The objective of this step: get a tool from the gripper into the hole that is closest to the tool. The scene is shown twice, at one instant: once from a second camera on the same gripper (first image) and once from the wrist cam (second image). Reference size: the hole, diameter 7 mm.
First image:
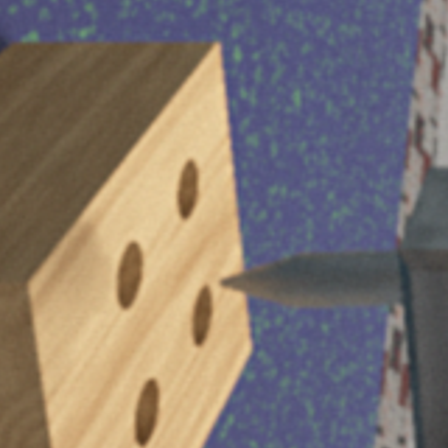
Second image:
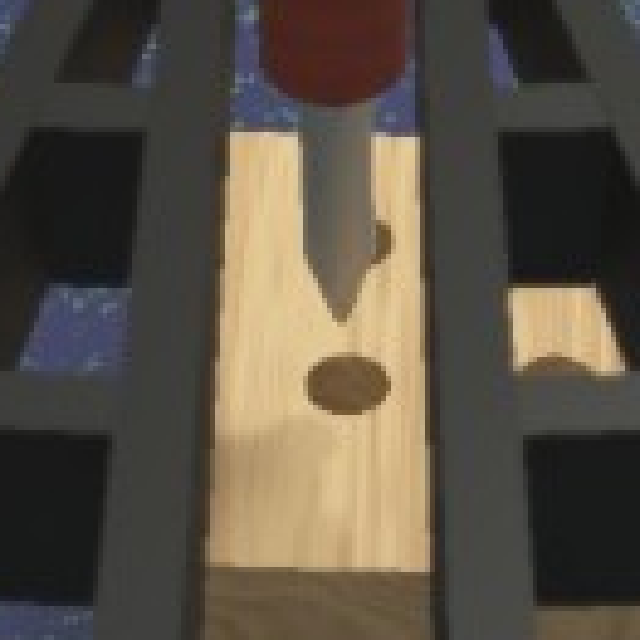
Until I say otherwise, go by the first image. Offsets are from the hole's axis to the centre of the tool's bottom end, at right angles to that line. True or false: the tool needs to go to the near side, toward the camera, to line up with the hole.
False
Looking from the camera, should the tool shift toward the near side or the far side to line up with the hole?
Far side
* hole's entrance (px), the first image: [130, 275]
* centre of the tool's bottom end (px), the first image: [220, 282]
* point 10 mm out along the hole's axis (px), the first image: [224, 275]
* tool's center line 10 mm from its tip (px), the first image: [316, 279]
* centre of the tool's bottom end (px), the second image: [341, 321]
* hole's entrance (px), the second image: [347, 384]
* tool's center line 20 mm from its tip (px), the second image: [336, 142]
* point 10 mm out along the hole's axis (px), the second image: [347, 306]
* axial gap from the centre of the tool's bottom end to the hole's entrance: 10 mm
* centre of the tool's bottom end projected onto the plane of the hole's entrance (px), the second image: [341, 401]
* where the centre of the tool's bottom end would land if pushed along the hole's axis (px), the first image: [122, 282]
